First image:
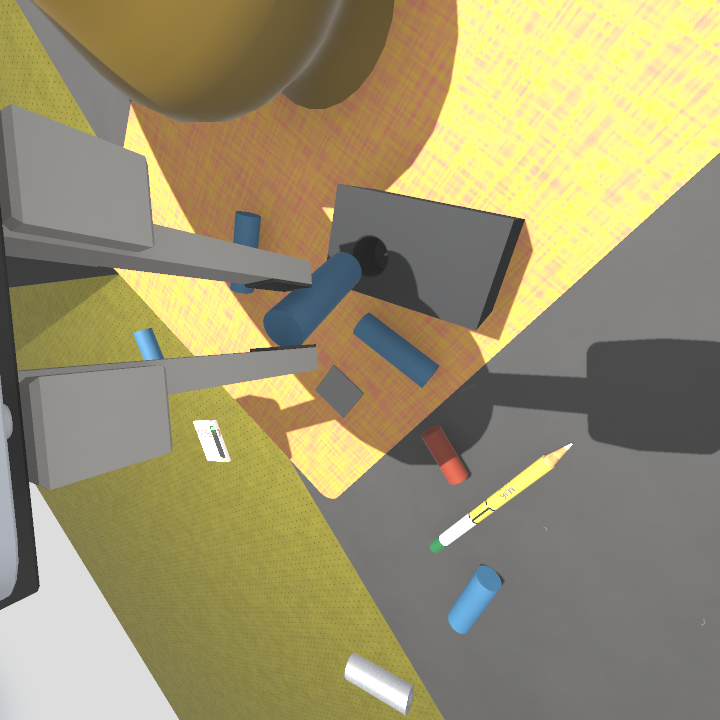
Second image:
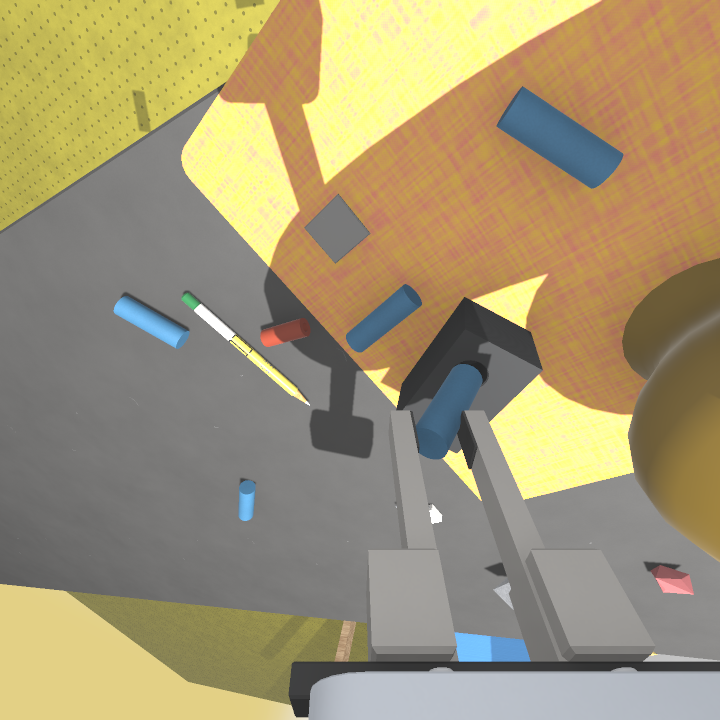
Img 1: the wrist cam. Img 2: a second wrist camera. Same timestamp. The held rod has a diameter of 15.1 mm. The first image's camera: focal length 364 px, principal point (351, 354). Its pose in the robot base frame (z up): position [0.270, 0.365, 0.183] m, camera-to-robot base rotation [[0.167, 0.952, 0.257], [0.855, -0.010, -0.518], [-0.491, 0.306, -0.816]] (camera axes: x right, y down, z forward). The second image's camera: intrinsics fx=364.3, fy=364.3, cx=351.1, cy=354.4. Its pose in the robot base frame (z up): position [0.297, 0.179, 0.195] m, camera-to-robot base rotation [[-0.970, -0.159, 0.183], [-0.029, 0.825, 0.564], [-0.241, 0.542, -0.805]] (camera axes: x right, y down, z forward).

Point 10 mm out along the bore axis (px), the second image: (470, 387)
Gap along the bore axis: 11.5 mm
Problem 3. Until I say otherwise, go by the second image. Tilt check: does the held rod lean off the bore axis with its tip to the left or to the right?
Right
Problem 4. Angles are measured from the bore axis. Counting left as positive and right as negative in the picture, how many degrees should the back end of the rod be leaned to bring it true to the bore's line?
-17°
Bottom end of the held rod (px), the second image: (466, 377)
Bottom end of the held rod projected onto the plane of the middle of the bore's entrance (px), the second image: (465, 364)
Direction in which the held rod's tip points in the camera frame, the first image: [0.41, -0.58, 0.71]
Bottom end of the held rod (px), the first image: (344, 269)
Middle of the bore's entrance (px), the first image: (369, 257)
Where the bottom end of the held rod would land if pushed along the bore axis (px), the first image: (357, 266)
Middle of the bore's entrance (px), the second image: (469, 375)
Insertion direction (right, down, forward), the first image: [0.49, -0.31, 0.82]
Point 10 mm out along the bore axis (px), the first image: (358, 259)
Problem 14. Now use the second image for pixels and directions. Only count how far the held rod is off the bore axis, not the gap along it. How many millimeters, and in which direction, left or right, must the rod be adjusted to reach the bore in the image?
1.8 mm, right
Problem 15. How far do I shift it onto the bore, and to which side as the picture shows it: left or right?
1.8 mm to the right
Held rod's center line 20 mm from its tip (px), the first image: (322, 291)
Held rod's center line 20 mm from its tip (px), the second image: (452, 401)
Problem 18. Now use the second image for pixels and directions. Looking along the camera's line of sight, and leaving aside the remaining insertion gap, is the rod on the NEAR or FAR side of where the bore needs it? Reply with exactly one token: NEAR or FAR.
NEAR
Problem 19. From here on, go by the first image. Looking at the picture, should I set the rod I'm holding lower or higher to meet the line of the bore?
higher
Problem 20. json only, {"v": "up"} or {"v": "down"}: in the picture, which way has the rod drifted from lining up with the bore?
{"v": "down"}
